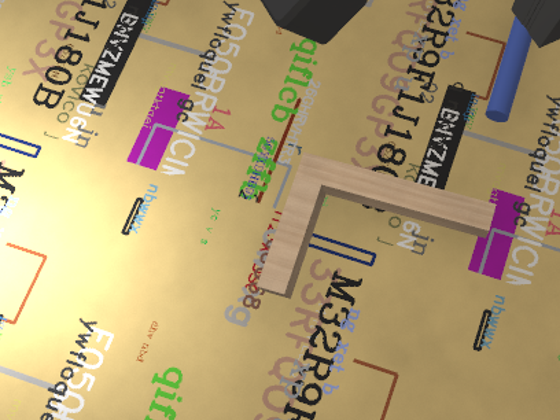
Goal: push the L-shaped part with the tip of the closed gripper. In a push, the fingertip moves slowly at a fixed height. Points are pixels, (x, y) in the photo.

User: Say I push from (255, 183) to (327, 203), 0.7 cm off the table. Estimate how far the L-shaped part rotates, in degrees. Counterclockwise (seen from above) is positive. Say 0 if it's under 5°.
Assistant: 0
